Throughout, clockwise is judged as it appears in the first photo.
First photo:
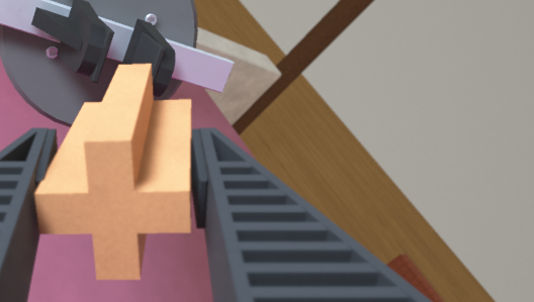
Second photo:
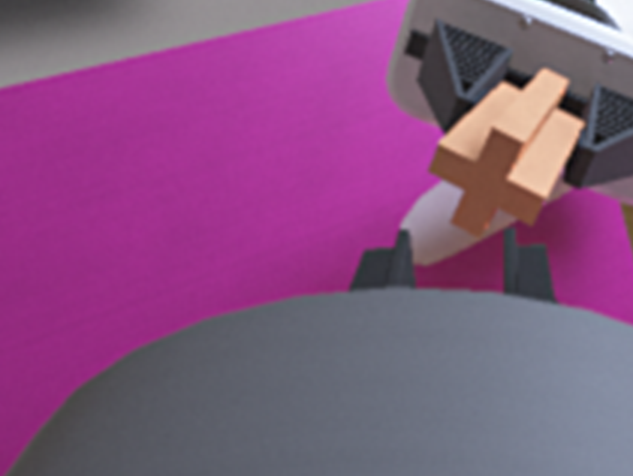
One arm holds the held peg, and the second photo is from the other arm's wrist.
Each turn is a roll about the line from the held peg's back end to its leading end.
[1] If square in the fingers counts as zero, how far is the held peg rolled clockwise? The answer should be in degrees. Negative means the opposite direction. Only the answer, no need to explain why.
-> -3
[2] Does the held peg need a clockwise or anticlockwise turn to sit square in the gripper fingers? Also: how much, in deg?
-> Clockwise, 3 degrees
